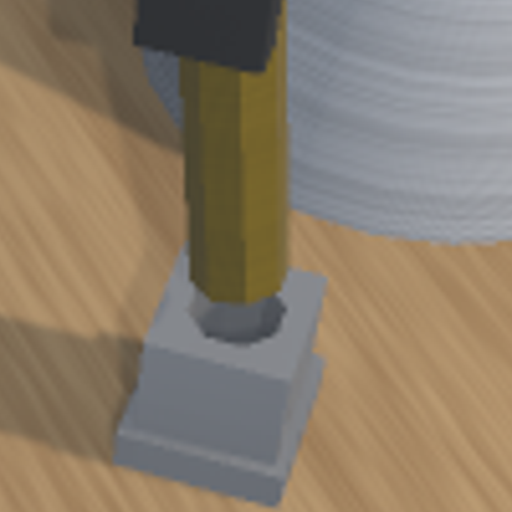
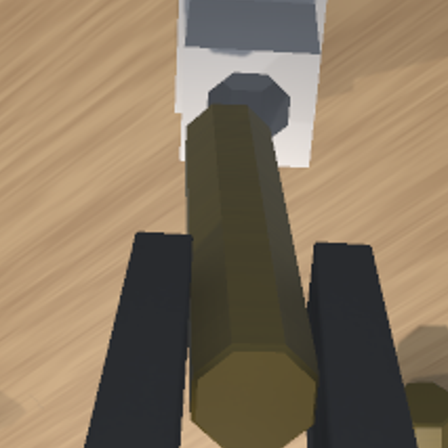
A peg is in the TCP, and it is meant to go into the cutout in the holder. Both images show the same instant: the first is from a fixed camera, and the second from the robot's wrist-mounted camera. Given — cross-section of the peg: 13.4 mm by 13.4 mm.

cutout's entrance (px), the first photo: (236, 309)
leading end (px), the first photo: (239, 275)
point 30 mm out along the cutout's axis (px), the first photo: (260, 163)
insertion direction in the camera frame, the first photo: [0.01, 0.61, 0.79]
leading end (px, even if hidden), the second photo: (227, 141)
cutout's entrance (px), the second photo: (248, 109)
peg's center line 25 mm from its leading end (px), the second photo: (235, 213)
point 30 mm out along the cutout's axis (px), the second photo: (247, 214)
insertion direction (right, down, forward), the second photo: [0.03, -0.47, 0.88]
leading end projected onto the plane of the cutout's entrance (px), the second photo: (228, 108)
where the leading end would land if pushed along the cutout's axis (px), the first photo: (231, 325)
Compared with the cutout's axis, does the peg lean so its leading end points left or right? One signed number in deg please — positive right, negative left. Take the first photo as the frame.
8
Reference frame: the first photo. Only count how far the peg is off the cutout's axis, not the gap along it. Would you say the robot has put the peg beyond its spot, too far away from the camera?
No
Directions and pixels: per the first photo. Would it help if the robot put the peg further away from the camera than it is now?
Yes
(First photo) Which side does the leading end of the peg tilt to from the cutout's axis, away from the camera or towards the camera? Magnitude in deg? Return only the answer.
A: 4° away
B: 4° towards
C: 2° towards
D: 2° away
B
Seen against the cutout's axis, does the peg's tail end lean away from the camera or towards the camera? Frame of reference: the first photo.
away
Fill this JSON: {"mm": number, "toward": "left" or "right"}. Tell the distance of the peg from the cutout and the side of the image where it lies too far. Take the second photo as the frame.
{"mm": 3.3, "toward": "left"}
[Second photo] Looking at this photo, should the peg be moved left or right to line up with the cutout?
It should be moved right.
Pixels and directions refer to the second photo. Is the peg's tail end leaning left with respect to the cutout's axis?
no
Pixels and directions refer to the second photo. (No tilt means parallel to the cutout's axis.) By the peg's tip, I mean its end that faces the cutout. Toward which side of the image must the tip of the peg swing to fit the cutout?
Right
